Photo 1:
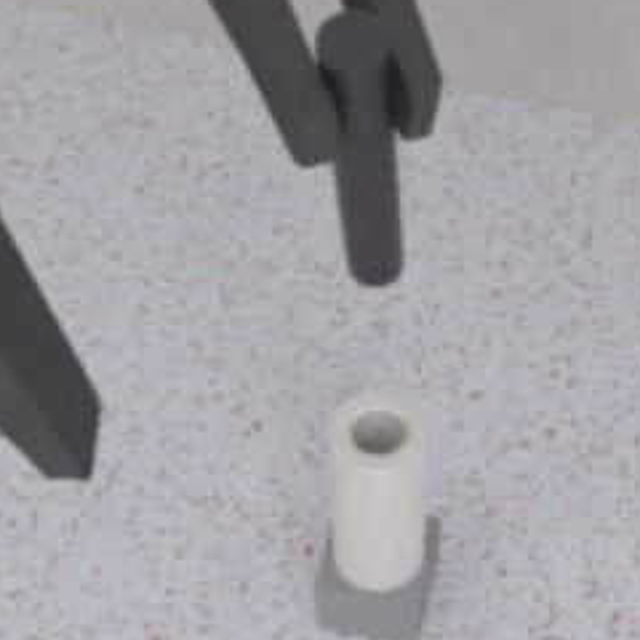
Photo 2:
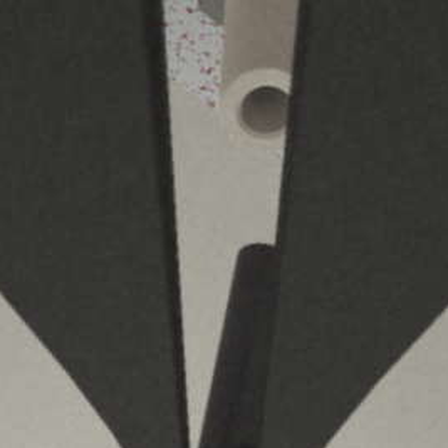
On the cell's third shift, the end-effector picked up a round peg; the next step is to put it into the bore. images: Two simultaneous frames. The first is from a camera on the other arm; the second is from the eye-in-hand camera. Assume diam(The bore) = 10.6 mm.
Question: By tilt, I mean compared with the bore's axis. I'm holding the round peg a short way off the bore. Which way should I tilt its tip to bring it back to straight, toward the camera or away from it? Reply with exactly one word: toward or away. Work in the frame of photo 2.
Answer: away

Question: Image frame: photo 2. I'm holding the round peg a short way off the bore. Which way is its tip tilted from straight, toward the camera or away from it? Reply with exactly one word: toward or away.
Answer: toward

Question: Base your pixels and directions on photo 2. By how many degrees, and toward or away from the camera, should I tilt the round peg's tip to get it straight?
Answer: 12 degrees, away from the camera.

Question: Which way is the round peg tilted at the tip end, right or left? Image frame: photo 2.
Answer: Right
